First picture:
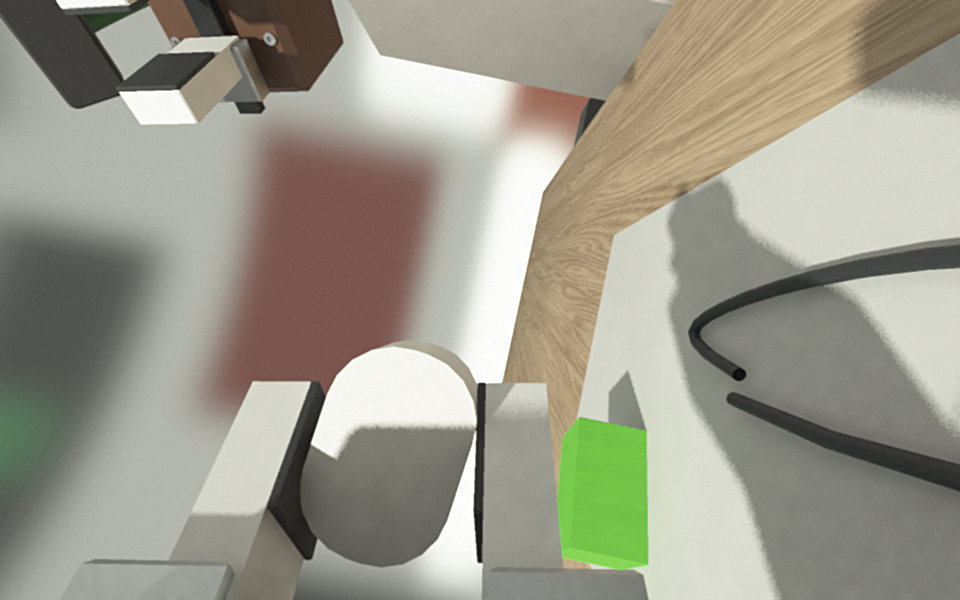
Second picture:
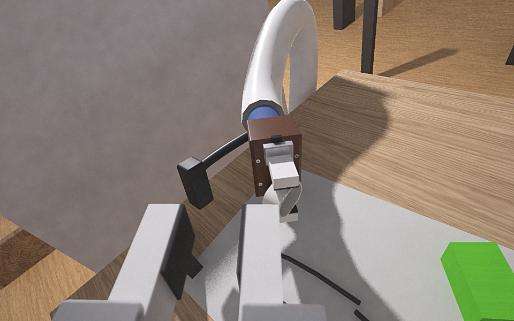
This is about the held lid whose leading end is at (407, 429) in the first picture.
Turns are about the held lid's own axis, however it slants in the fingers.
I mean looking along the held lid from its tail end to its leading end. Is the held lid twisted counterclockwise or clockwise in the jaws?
clockwise
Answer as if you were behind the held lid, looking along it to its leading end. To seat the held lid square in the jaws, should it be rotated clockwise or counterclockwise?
counterclockwise
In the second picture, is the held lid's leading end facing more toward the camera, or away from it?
toward
